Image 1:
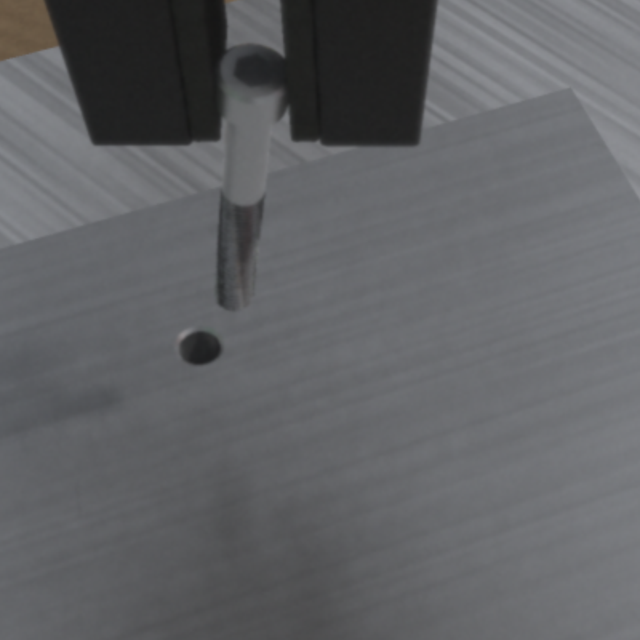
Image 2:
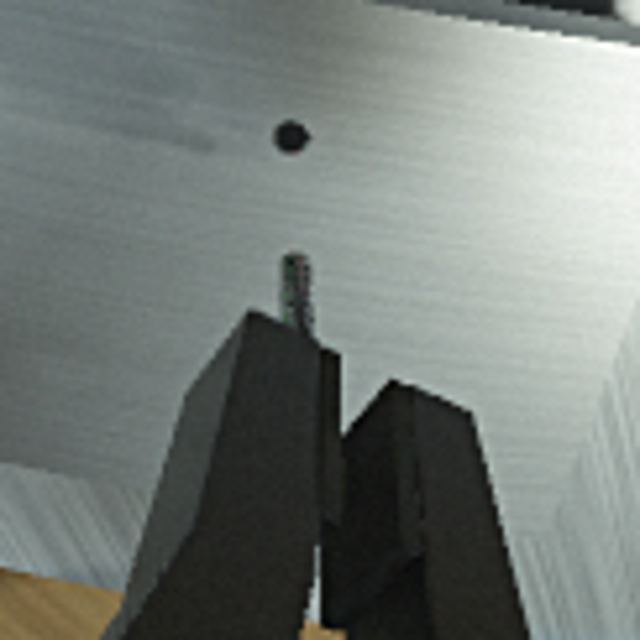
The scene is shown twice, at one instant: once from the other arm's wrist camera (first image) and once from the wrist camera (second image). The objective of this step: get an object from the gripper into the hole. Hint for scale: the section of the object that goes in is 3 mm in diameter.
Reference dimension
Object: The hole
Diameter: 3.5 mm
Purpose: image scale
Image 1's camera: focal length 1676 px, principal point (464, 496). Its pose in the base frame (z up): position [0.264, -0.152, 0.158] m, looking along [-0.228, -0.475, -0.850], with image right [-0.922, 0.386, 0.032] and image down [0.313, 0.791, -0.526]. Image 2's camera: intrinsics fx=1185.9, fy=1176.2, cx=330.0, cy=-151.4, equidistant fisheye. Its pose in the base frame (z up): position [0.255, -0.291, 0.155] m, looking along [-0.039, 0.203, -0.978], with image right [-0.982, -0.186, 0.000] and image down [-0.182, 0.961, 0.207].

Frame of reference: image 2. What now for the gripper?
Swing the object's back end 3 degrees left and 10 degrees closer to the camera, pivoting on its tip. Move the object 0.0012 m left and 0.0068 m closer to the camera. Then guide it straight in.
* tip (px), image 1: (233, 296)
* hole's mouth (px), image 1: (199, 345)
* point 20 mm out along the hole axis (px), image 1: (171, 182)
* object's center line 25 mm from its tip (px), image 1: (252, 86)
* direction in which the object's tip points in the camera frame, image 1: [-0.17, 0.41, 0.89]
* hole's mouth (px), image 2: (291, 138)
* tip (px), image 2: (295, 262)
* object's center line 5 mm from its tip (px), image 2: (296, 298)
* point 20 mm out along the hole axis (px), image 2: (284, 236)
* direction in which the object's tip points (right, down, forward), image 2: [-0.05, -0.37, 0.93]
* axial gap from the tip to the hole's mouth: 0.0134 m
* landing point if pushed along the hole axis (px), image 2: (298, 196)
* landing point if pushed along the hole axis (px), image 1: (247, 398)
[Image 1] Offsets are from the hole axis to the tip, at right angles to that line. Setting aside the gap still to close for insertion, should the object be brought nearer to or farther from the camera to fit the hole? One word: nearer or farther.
farther
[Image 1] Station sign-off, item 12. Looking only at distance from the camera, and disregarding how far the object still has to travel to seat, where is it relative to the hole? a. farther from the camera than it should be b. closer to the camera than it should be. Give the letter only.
b
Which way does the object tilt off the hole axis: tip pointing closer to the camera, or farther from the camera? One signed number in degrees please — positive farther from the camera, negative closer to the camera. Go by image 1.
+8
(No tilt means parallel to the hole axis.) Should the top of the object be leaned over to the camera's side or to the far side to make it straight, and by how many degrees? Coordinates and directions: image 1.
To the far side, 8 degrees.
